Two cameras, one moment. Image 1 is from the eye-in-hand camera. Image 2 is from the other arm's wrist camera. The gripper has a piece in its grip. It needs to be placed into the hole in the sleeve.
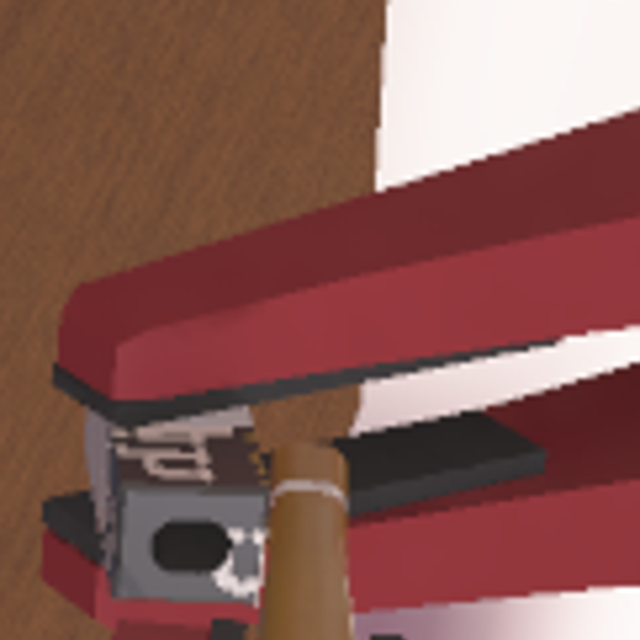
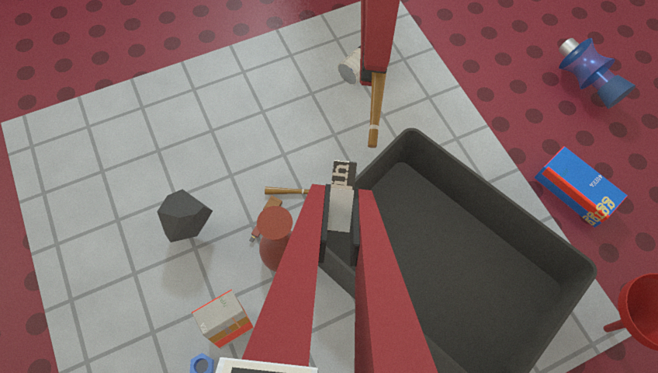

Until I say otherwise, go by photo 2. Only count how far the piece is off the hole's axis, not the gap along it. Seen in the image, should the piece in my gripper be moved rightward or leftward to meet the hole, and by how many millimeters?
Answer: Leftward, 9.0 mm

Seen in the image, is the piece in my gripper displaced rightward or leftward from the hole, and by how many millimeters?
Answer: Rightward, 9.0 mm

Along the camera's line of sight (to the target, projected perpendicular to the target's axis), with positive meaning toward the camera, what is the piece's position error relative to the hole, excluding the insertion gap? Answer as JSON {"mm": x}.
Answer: {"mm": 5.3}

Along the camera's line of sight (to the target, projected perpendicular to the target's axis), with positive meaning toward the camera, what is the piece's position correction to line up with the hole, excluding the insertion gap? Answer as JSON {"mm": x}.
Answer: {"mm": -5.3}

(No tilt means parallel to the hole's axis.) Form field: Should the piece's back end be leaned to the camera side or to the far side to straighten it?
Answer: The back end should be leaned 8° to the camera side.

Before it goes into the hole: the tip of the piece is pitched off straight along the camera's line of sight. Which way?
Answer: Toward the lens
